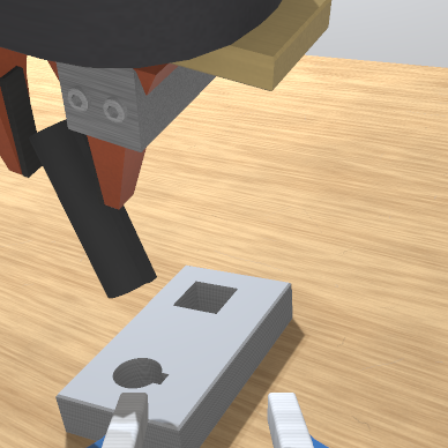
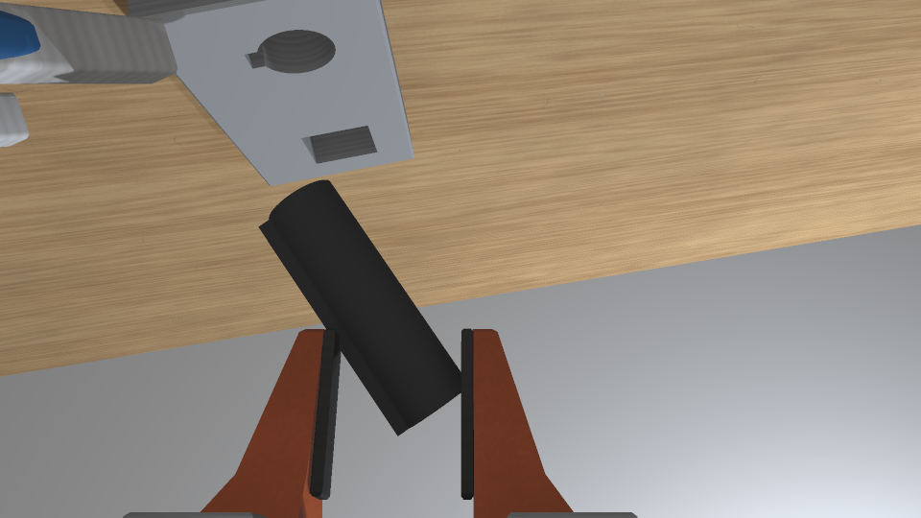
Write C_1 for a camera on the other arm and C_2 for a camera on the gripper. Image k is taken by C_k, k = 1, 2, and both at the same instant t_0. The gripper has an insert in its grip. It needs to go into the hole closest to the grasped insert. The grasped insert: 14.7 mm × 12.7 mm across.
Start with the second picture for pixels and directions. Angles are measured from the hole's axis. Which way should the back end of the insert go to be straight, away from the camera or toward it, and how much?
Toward the camera, 2 degrees.

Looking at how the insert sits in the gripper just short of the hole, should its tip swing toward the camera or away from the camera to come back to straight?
Its tip should swing 2° away from the camera.

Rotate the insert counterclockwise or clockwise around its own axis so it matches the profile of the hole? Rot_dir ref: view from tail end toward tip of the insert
Clockwise

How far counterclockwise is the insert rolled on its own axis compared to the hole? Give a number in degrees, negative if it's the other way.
4

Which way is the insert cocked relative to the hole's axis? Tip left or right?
Left

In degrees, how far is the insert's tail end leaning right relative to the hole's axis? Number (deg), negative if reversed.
24

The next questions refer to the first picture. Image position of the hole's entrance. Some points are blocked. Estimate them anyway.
(137, 372)

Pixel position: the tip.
(129, 287)

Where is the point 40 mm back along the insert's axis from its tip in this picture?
(59, 140)

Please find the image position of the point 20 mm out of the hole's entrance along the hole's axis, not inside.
(125, 315)

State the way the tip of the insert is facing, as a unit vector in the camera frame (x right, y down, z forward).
[0.40, 0.86, 0.33]

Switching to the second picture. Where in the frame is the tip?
(300, 201)

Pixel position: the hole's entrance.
(297, 52)

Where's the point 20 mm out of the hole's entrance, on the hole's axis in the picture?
(312, 149)

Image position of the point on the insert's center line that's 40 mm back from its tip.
(427, 389)

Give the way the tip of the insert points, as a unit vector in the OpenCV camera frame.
[-0.57, -0.81, 0.11]

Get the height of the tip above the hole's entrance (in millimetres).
30 mm

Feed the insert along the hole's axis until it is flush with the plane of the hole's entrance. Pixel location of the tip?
(278, 55)

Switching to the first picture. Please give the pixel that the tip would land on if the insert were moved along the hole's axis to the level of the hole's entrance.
(146, 375)

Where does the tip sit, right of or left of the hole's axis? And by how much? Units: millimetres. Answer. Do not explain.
Right, 3 mm

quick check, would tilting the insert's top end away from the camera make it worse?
yes

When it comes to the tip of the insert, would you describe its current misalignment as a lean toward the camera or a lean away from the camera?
Toward

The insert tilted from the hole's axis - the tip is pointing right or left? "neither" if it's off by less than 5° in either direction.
Right
